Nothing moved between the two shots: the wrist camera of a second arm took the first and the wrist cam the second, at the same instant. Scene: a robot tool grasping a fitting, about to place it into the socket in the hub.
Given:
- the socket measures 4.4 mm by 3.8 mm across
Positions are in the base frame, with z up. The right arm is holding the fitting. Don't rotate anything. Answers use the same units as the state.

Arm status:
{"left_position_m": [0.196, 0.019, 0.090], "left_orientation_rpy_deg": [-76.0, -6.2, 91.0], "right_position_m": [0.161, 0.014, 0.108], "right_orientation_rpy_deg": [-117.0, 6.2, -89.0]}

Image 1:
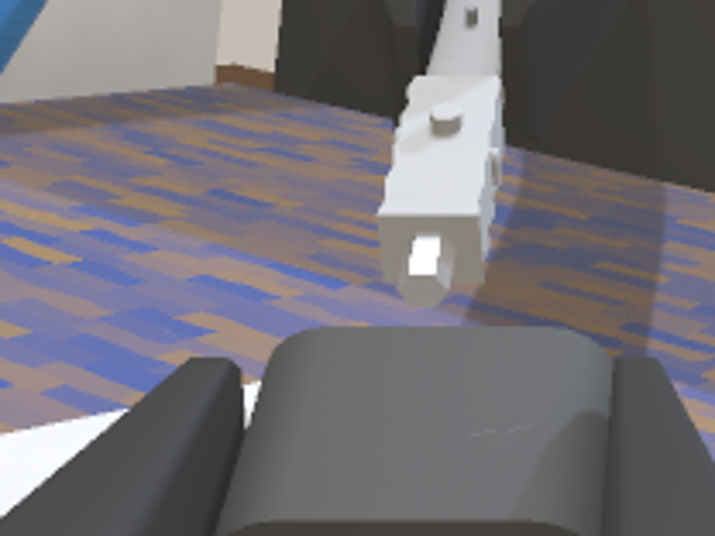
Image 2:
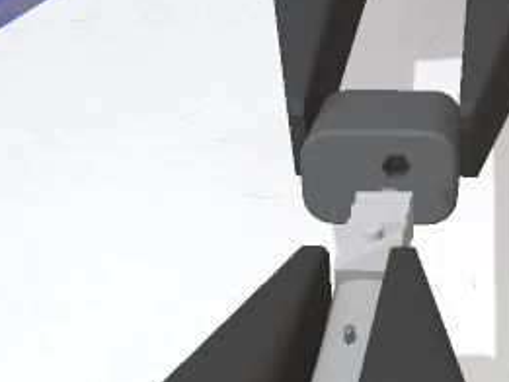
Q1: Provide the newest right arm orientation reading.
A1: [-117.0, 6.2, -89.0]
